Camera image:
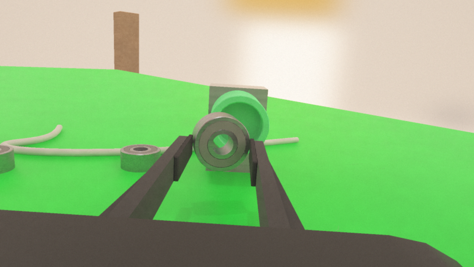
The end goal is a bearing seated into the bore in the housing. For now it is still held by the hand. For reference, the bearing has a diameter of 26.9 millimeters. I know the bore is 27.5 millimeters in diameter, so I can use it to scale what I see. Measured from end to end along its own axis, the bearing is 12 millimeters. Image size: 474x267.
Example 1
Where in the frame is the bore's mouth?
(239, 126)
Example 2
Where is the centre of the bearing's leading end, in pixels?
(218, 138)
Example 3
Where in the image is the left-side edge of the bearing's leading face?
(191, 139)
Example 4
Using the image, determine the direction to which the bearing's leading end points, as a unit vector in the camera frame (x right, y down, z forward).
[-0.23, -0.23, 0.95]
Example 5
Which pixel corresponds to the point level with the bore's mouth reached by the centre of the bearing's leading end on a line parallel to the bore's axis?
(218, 127)
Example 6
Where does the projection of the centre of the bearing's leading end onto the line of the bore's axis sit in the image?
(242, 136)
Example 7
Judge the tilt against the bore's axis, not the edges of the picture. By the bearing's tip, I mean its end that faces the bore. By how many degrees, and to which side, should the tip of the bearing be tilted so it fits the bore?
10.7° to the right
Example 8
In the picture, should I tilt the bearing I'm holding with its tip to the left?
No
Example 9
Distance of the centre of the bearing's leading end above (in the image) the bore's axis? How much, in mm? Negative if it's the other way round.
-0.6
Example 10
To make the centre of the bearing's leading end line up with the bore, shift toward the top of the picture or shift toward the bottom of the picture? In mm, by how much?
0.6 mm up
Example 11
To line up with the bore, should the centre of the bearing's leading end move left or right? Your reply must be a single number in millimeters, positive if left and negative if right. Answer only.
-12.1
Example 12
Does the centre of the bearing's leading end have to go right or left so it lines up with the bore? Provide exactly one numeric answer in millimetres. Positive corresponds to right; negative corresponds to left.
12.1
